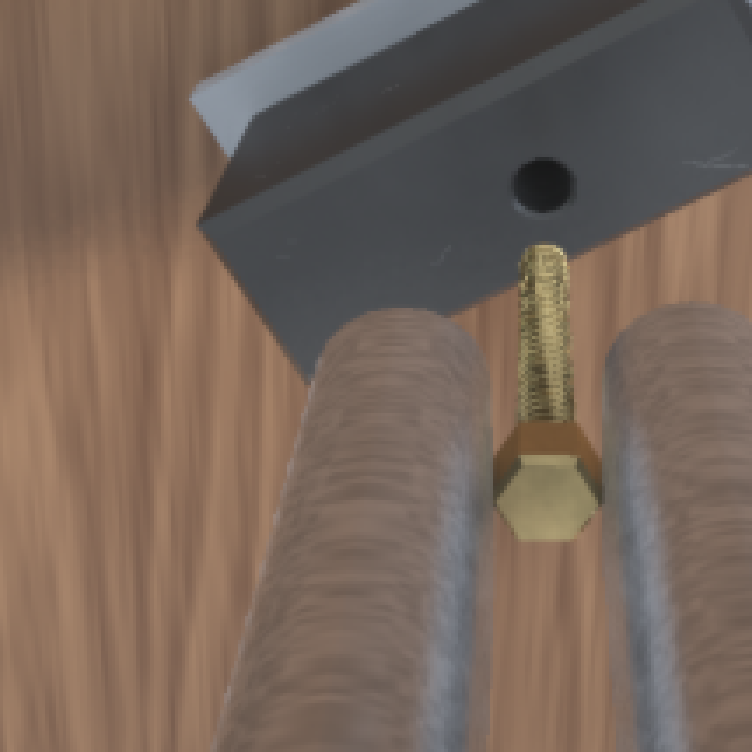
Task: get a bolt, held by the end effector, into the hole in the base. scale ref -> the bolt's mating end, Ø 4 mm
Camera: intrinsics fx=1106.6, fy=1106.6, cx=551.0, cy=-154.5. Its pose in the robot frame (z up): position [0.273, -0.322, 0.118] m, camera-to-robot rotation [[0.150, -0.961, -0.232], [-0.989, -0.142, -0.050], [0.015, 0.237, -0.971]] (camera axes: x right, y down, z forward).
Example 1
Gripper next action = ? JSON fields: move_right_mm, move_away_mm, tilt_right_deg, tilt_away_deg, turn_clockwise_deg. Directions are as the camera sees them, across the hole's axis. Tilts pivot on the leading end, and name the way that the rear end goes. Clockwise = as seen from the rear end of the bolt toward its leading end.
{"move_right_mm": 0.0, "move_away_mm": 0.0, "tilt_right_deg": 0, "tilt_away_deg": 0, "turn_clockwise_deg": 0}
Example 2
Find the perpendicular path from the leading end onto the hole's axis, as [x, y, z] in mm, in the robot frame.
[0.0, 0.0, 0.0]
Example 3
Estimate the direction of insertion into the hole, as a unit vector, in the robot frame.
[0.00, 0.00, -1.00]
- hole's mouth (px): (542, 188)
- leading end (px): (543, 263)
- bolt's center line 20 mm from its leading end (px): (546, 451)
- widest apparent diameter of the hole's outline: 60 px
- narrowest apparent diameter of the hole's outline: 54 px
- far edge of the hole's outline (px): (543, 215)
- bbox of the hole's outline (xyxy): [512, 161, 572, 215]
